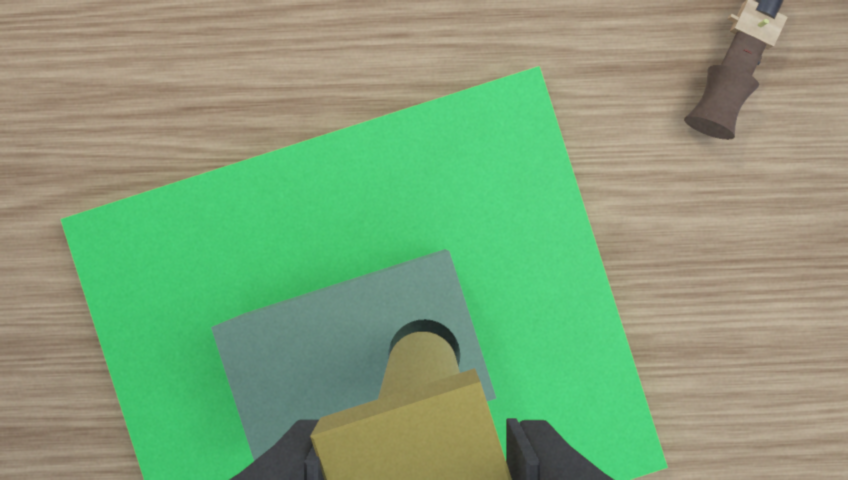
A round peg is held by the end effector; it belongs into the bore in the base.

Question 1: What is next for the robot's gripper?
It's lined up and straight, so push it straight in.
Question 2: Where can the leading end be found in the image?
[422, 366]
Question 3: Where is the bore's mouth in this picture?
[424, 355]
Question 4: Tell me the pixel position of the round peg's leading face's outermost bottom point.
[422, 400]
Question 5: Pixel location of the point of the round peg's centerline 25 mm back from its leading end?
[422, 382]
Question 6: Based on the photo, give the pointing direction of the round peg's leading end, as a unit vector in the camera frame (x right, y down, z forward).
[0.00, -0.01, 1.00]
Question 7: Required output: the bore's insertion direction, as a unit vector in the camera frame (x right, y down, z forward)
[0.00, 0.00, 1.00]
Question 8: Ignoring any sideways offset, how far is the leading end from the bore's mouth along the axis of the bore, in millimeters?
Hard to tell from nearly end-on: probably 9 to 35 mm. A side view would settle it.
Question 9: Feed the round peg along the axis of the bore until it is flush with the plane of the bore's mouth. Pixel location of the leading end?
[422, 357]
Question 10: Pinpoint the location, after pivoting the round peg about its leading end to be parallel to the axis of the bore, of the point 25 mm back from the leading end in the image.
[422, 382]
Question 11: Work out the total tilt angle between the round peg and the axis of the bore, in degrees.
0
